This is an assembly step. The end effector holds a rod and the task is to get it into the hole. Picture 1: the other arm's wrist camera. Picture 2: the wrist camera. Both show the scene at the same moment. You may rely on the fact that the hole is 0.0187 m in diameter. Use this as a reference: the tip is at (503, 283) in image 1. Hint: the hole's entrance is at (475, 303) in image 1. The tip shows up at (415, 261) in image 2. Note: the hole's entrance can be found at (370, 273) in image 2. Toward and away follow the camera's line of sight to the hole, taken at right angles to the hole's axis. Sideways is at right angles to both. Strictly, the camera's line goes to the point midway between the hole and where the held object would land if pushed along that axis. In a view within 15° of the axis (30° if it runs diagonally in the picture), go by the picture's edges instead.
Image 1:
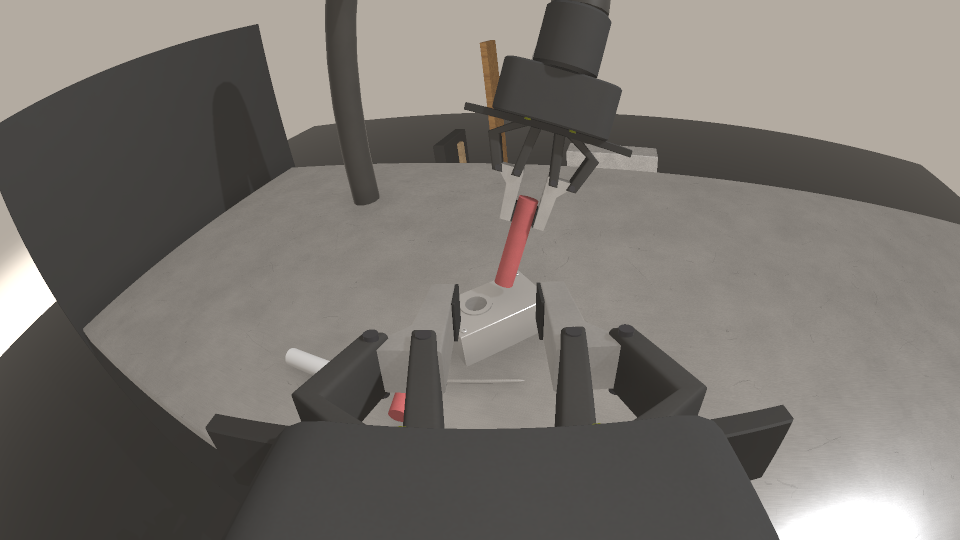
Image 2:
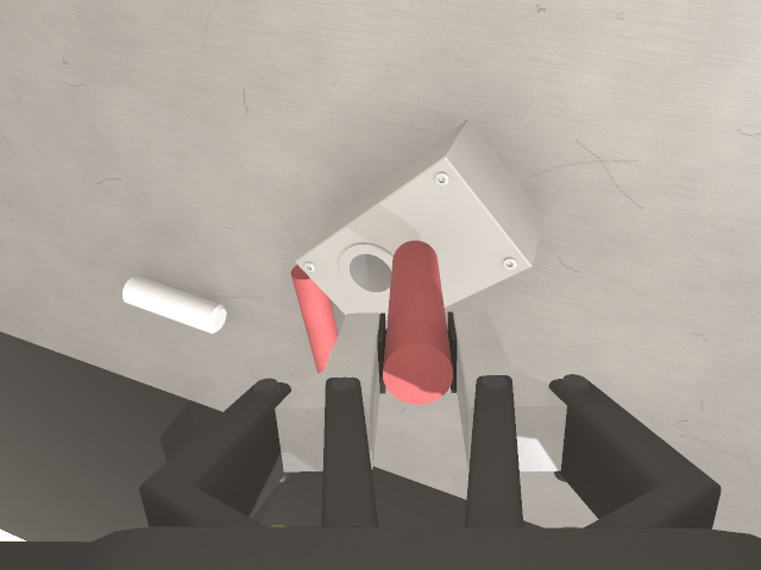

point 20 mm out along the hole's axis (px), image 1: (473, 285)
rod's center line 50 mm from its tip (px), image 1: (519, 229)
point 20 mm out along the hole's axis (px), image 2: (351, 304)
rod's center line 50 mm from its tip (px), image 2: (416, 323)
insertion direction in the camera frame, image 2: [0.34, -0.58, 0.74]
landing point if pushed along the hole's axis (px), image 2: (423, 246)
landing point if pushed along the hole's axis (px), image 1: (504, 292)
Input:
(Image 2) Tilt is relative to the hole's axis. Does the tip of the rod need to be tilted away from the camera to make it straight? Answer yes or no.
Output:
no
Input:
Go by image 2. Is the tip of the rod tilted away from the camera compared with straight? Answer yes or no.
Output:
yes
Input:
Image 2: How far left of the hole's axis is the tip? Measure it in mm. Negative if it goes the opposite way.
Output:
-12.3
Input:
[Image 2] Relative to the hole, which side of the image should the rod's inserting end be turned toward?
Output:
Right
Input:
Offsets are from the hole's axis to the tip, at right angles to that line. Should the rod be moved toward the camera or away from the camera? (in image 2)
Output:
away from the camera
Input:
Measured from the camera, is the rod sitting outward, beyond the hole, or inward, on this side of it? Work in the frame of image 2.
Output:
Inward
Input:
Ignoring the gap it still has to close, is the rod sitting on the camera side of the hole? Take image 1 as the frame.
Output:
No
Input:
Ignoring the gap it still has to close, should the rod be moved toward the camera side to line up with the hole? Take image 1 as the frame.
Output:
Yes
